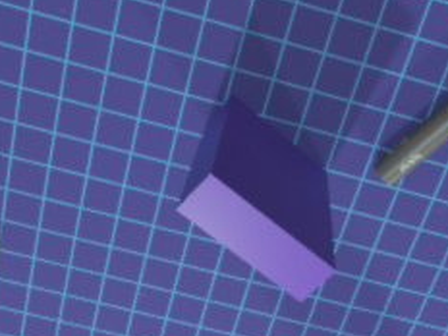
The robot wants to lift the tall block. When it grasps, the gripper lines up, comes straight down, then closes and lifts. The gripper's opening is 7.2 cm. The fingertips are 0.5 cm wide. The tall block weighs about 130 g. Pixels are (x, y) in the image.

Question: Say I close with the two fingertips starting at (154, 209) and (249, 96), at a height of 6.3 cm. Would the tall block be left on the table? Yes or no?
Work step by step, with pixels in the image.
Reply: Way in: clear.
The fingers overlap it by 3.0 cm from their tips.
Width at the pads: 2.1 cm
Once gripped, the pads press on it about 10° from head-on.
Weight: about 130 g
Center of mass: (263, 187), 3.5 cm horizontally from the middle of where it's gripped
The pads can hold that.
Answer: No
